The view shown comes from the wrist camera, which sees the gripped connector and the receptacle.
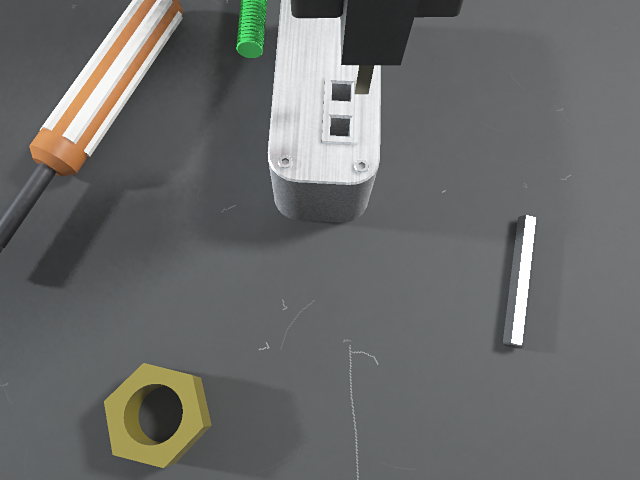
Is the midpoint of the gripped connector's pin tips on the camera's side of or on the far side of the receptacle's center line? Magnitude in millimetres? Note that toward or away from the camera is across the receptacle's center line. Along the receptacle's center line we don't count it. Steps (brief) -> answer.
Leading end at [360, 67], receptacle at [341, 108]
Gap along the axis ≈ 21.6 mm
Pushed straight in, it lands at [353, 112]
Its miss has a component of 3.0 px towards the camera
Scale that way ≈ 2.91 px/mm
Offset = 3.0 / 2.91 = 1.0 mm
Final answer: Camera's side, 1.0 mm
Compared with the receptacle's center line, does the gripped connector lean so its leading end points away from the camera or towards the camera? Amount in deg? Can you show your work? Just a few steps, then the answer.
If it were straight, the gripped connector would be seen about 37° from end-on
It's seen about 35° from end-on
Its rear end leans 37 - 35 = 2° towards the camera, so its leading end points away from the camera
Final answer: Away, 2 deg
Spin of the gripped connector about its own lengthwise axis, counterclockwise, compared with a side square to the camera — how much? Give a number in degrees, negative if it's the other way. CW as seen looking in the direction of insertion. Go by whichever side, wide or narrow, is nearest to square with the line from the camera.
+10
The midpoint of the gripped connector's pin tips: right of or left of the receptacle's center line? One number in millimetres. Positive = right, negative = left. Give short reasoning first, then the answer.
Leading end at [360, 67], receptacle at [341, 108]
Gap along the axis ≈ 21.6 mm
Pushed straight in, it lands at [353, 112]
Its miss has a component of 13.0 px right
Scale that way ≈ 3.33 px/mm
Offset = 13.0 / 3.33 = 3.9 mm
Final answer: +3.9
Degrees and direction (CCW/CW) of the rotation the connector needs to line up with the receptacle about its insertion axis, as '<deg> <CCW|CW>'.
3 CW
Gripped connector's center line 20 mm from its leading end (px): [369, 15]
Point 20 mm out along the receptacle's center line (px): [345, 66]
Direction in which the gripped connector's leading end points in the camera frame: [-0.02, 0.27, 0.96]
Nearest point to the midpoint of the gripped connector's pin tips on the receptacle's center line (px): [346, 62]
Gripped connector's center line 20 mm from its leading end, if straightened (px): [369, 12]
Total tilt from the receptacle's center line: 2 deg
